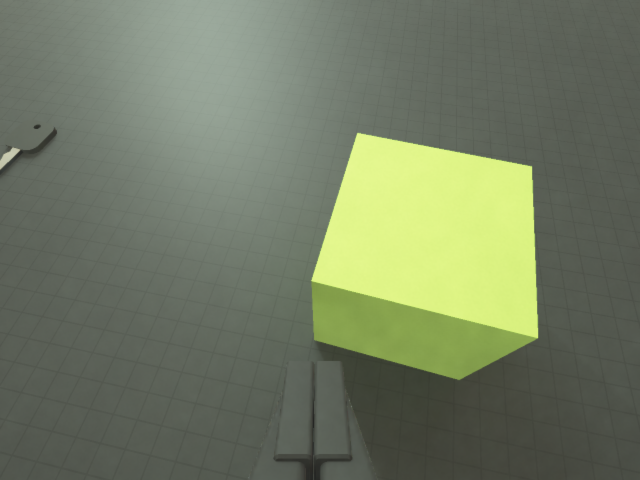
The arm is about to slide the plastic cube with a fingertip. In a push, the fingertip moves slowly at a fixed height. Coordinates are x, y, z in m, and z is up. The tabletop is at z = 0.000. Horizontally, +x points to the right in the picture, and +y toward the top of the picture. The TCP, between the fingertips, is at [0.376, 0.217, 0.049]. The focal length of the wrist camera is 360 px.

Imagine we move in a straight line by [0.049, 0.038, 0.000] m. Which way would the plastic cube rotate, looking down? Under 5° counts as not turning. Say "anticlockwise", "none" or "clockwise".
anticlockwise
